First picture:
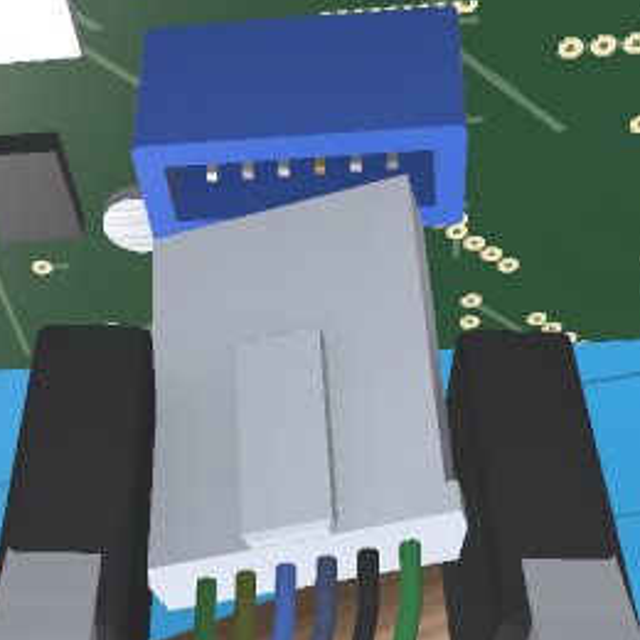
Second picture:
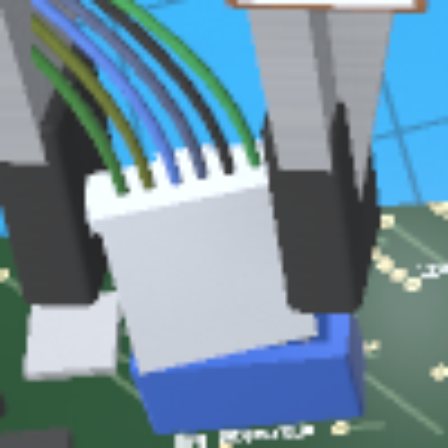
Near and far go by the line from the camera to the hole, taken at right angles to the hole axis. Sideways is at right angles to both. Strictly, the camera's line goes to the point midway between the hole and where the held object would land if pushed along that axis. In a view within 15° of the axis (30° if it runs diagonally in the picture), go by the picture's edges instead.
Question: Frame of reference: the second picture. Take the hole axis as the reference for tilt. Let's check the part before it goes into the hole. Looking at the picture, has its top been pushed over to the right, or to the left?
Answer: Right
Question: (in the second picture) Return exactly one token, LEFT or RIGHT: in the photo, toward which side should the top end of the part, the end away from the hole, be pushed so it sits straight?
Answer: LEFT
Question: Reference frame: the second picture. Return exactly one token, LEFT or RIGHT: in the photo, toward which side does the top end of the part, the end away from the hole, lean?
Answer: RIGHT
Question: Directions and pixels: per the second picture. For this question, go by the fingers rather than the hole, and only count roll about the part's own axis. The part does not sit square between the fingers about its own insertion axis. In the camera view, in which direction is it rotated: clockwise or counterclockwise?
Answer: Counterclockwise
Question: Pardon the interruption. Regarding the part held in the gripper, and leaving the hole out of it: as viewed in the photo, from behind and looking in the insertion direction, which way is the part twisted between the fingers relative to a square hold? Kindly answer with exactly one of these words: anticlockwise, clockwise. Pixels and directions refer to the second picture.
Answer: anticlockwise
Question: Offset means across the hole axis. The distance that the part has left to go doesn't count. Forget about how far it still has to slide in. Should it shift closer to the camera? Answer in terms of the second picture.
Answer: No
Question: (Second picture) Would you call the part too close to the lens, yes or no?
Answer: Yes
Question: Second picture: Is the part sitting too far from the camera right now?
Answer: No
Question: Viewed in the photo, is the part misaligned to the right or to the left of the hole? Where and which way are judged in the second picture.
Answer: Left
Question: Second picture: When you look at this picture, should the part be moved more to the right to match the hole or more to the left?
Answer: right
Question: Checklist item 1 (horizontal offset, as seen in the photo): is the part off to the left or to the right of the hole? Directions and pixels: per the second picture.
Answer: Left
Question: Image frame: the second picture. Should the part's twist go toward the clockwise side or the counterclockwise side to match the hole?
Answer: clockwise
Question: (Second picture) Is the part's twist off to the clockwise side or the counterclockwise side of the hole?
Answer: counterclockwise
